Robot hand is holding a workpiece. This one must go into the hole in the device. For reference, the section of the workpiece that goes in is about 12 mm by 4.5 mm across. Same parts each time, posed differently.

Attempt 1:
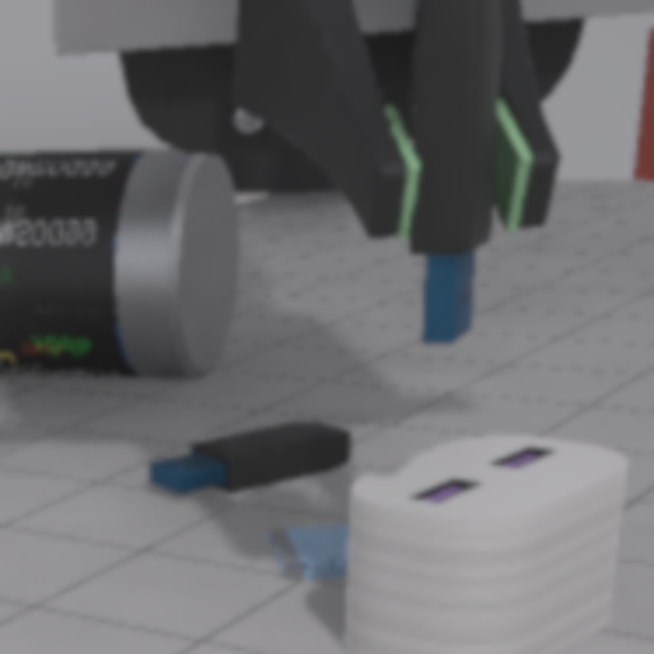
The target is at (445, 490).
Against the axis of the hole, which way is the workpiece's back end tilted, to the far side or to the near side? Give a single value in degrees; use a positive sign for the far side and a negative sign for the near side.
+2
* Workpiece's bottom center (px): (447, 337)
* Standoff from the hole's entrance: 24.0 mm

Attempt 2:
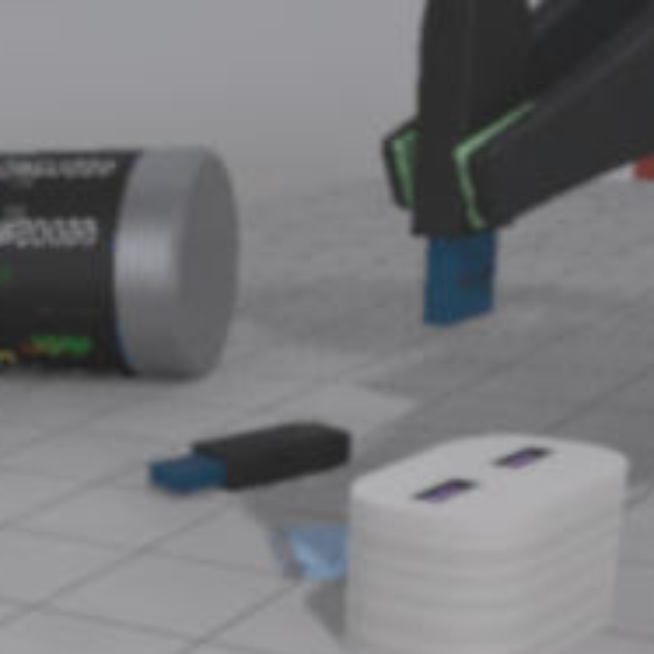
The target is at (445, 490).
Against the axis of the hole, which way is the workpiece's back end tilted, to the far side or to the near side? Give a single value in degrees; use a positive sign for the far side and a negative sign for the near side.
0
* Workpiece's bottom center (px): (457, 318)
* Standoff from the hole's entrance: 25.4 mm

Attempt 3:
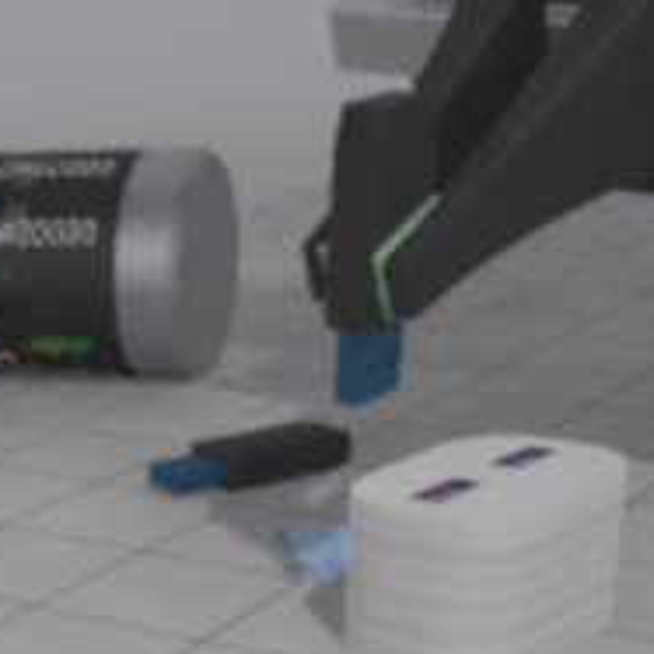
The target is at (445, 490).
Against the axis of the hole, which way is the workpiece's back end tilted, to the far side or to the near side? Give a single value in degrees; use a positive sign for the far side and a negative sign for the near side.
-5
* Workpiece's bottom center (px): (366, 396)
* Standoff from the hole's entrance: 10.2 mm

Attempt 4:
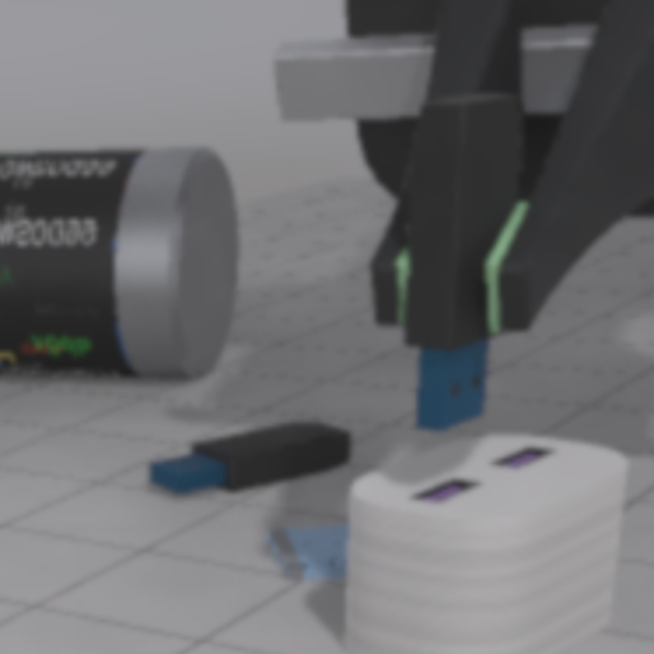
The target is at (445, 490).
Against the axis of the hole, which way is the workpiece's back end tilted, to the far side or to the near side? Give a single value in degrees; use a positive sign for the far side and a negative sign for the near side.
0
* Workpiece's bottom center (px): (449, 422)
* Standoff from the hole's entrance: 10.5 mm

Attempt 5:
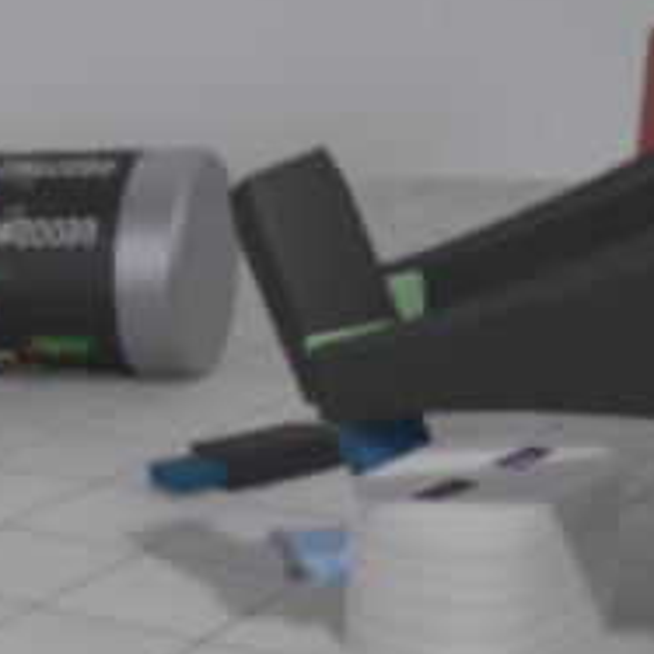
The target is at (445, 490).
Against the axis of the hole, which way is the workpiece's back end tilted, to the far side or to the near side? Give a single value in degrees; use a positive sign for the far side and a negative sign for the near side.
+15
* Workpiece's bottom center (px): (393, 461)
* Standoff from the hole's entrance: 8.0 mm

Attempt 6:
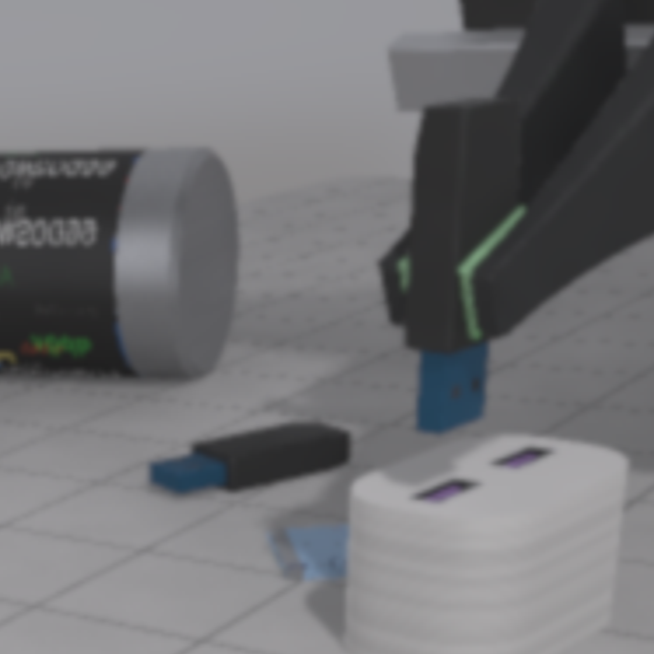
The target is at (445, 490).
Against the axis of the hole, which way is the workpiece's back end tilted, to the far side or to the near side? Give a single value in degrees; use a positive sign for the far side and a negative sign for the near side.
0
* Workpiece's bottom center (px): (449, 425)
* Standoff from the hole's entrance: 10.0 mm

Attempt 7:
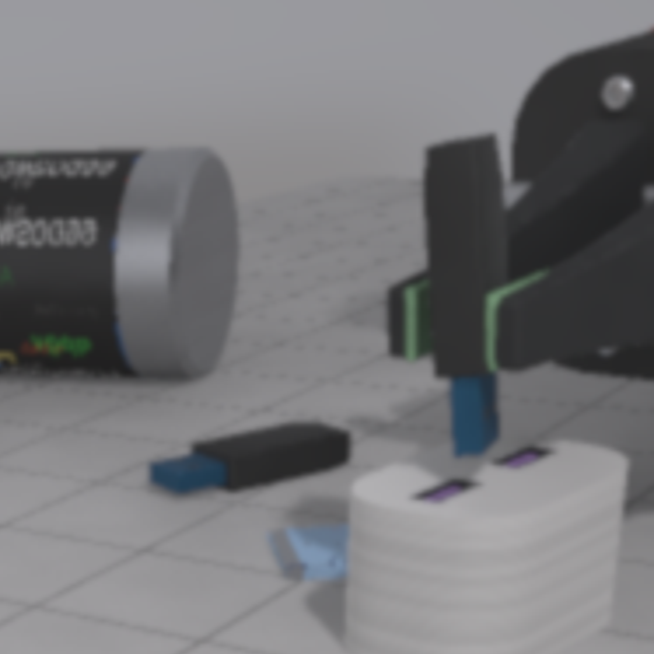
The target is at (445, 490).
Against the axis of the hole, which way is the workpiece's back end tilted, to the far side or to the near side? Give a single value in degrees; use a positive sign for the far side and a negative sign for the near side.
+3
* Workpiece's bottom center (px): (477, 448)
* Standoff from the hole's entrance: 4.8 mm

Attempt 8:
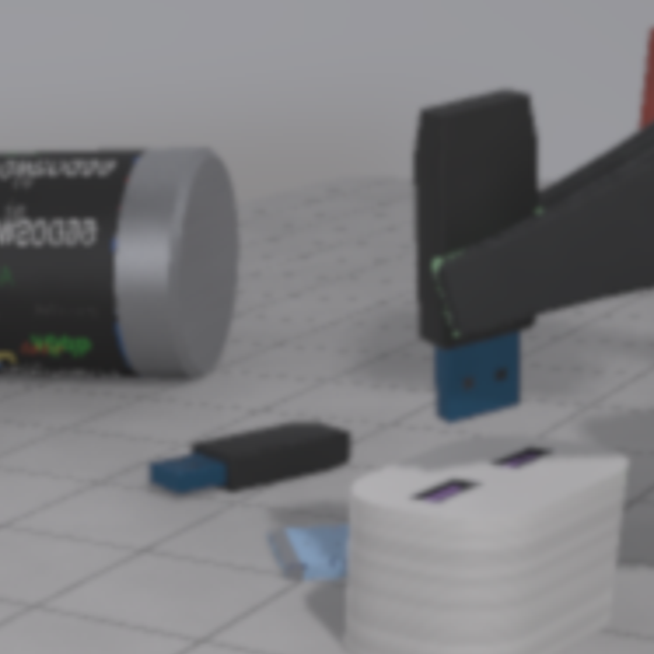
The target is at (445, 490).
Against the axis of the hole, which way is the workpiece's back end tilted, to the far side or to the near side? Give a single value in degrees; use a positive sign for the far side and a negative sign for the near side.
-7
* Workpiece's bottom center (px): (477, 411)
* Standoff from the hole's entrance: 10.3 mm
